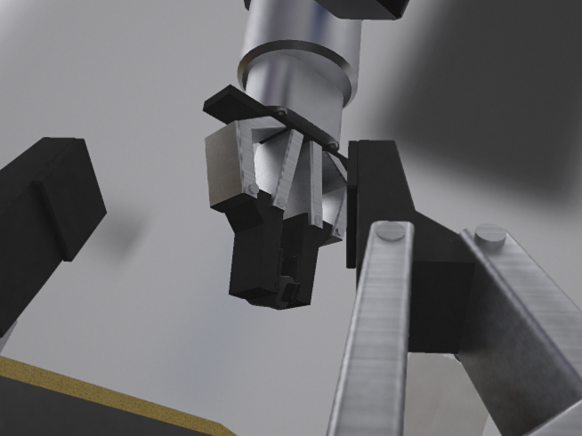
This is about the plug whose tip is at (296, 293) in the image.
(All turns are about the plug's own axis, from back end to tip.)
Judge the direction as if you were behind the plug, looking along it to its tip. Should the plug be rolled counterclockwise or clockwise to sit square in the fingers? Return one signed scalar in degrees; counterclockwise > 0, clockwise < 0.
-10

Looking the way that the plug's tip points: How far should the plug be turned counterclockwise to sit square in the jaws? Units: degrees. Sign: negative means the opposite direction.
-10
